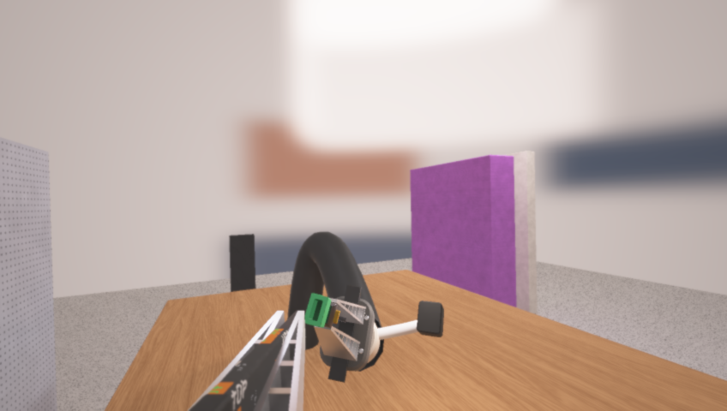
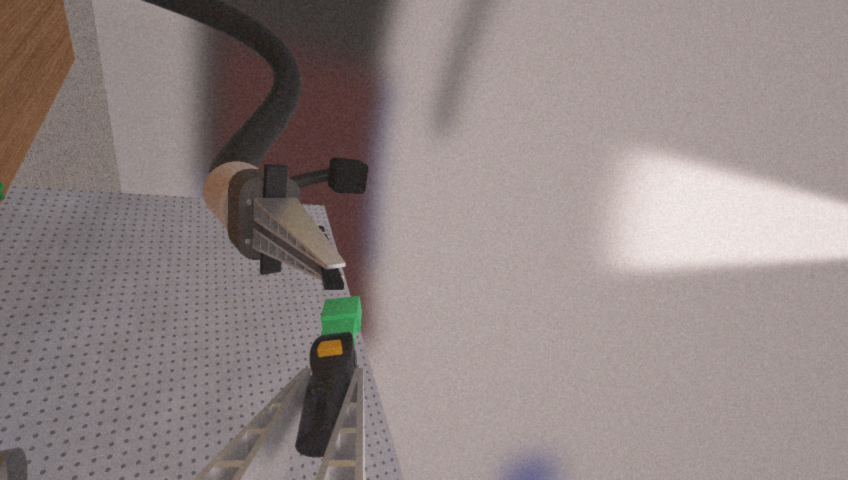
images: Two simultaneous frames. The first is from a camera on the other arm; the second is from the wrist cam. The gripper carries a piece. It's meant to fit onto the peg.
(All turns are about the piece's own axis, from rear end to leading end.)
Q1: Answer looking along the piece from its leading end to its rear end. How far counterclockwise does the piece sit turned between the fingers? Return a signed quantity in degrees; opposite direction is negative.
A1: -4

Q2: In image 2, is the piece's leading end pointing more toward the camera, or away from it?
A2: Away
